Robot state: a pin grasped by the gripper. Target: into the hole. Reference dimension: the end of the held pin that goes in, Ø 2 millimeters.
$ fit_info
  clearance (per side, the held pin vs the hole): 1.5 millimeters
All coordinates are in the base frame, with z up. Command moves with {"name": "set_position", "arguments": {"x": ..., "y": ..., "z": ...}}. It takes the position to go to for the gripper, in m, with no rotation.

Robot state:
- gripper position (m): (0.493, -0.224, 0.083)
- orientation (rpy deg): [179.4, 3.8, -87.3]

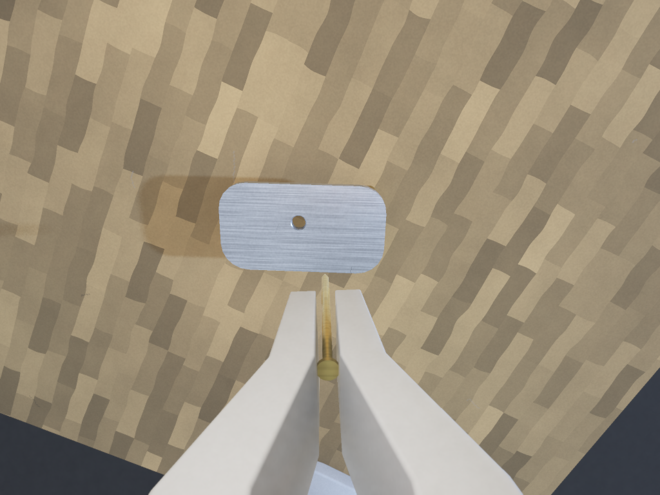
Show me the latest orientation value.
[179.4, 3.8, -87.3]
